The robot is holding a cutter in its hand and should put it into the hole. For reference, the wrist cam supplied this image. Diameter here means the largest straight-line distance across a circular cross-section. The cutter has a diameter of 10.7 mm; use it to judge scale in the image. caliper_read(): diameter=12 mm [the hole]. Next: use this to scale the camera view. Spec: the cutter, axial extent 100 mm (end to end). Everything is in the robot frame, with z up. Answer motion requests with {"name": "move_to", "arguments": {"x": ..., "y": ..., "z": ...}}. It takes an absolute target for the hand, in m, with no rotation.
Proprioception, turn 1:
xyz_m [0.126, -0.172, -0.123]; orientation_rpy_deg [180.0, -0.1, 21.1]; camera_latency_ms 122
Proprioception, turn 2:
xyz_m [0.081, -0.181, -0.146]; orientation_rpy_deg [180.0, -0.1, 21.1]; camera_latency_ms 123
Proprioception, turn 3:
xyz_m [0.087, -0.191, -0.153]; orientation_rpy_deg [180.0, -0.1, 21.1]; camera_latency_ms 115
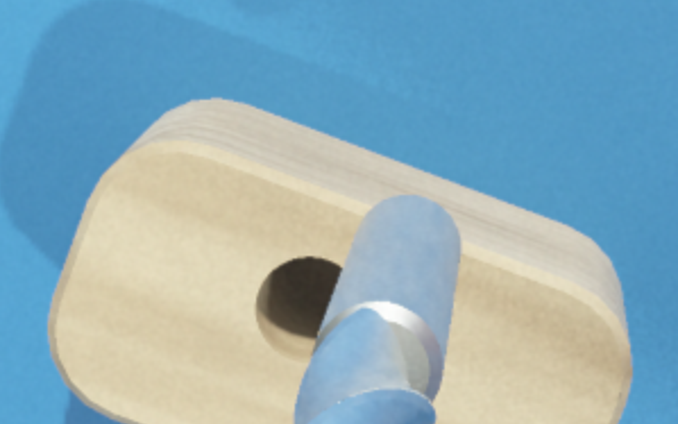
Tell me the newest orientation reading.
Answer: [180.0, -0.1, 21.1]
